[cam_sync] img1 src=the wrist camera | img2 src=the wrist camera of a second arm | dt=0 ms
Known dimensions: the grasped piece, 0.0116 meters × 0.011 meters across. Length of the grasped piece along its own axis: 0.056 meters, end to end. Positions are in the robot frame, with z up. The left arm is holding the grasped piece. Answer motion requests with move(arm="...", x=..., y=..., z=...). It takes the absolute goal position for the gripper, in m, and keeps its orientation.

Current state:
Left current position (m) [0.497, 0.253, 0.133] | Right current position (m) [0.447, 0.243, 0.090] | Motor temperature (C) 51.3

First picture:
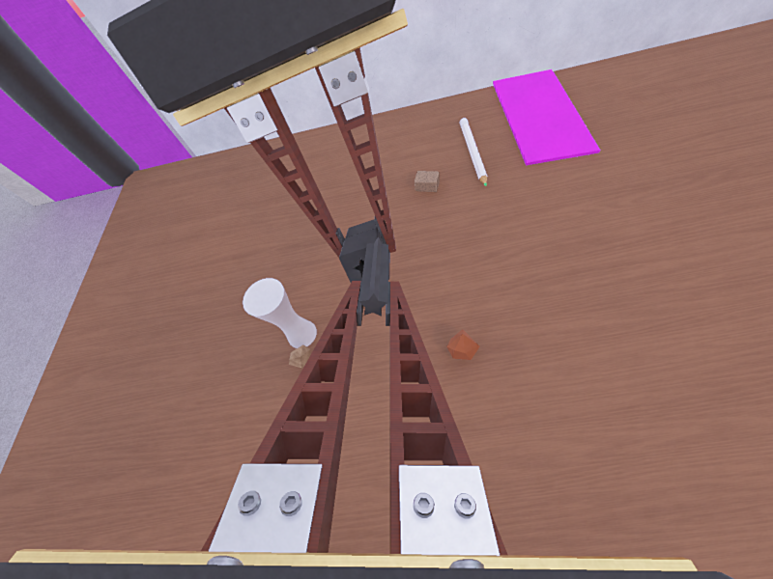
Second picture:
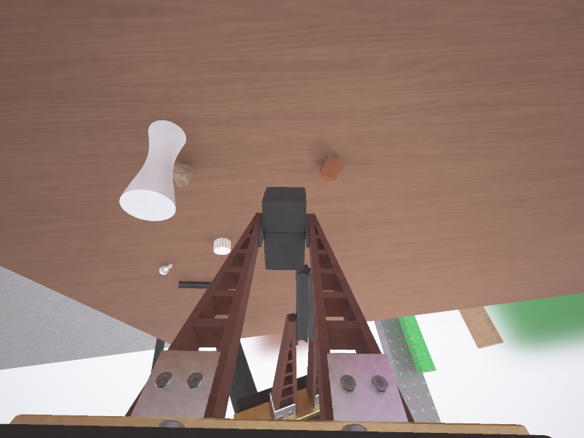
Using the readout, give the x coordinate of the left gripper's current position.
0.497
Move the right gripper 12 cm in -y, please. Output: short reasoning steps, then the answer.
Now at [0.447, 0.243, 0.090]
Move by [0.000, -0.120, 0.000]
x: 0.447 + 0.000 = 0.447
y: 0.243 - 0.120 = 0.123
z: 0.090 + 0.000 = 0.090
So: move(arm="right", x=0.447, y=0.123, z=0.090)
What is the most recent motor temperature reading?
51.3 C
